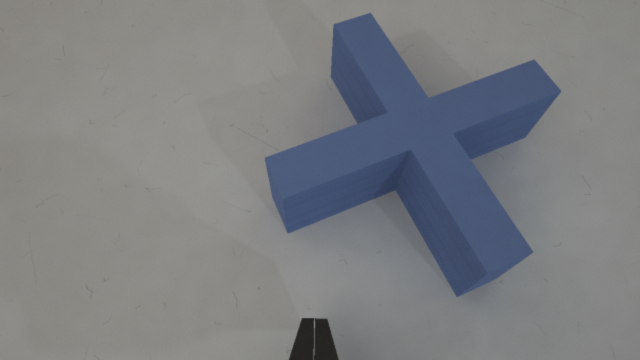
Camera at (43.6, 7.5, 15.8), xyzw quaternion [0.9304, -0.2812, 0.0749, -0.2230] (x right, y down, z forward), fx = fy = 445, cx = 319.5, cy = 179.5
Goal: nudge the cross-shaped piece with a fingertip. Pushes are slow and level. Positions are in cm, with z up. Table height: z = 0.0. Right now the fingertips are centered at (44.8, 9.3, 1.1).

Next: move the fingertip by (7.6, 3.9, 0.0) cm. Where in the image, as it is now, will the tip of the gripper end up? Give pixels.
(420, 135)

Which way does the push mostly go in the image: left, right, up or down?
up

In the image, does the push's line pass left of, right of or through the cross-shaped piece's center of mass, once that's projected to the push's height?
Through it

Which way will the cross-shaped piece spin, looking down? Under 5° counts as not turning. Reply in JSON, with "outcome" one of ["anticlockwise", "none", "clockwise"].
{"outcome": "none"}

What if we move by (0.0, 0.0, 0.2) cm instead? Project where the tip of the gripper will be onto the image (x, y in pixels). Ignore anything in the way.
(314, 333)

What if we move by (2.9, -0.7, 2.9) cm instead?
(419, 277)
